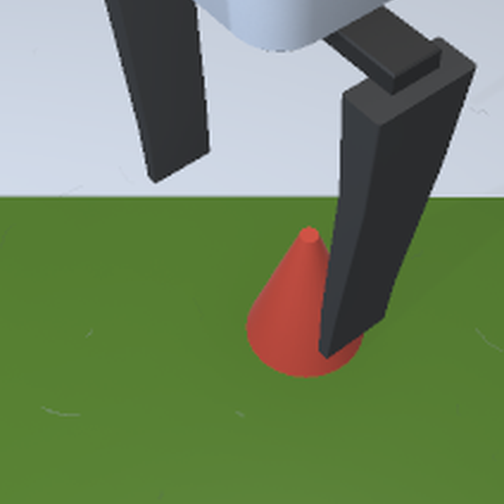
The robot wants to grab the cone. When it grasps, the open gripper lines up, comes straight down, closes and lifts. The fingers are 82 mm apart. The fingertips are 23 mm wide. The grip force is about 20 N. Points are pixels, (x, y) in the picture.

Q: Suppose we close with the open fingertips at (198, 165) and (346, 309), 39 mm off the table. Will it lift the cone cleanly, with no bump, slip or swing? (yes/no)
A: yes
